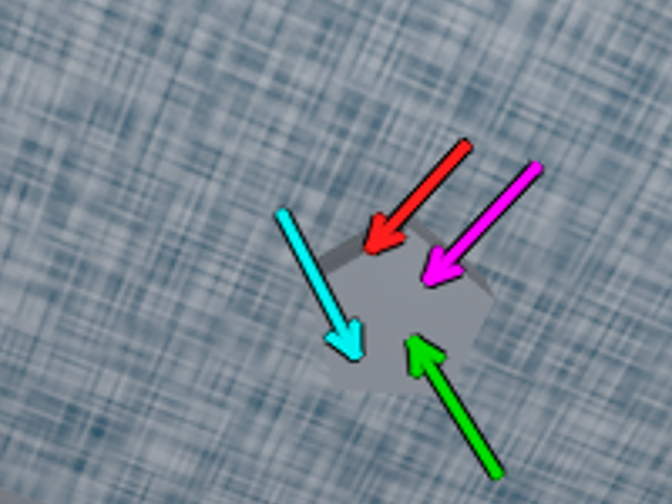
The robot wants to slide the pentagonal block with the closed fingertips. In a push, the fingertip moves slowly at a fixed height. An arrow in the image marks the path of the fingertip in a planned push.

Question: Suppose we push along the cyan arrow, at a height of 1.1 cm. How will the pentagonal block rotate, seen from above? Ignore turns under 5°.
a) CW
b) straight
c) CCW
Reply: c
